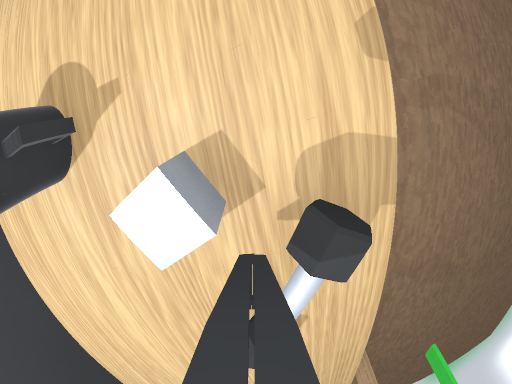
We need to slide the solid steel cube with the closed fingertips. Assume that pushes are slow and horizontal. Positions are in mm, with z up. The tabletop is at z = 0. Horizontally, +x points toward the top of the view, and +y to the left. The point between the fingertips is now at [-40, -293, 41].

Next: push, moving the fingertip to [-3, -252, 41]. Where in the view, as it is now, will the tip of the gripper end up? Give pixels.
[180, 203]

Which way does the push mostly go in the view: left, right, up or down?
left

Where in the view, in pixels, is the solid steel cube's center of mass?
[171, 208]

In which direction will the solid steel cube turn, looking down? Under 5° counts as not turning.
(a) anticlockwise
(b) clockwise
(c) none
a

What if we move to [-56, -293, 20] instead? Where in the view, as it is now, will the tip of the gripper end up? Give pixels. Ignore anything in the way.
[252, 258]

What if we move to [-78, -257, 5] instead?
[211, 267]

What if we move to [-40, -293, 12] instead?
[252, 233]

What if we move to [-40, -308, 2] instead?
[272, 227]

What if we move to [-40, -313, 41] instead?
[284, 257]

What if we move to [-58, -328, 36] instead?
[303, 272]

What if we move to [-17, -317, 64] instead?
[300, 247]
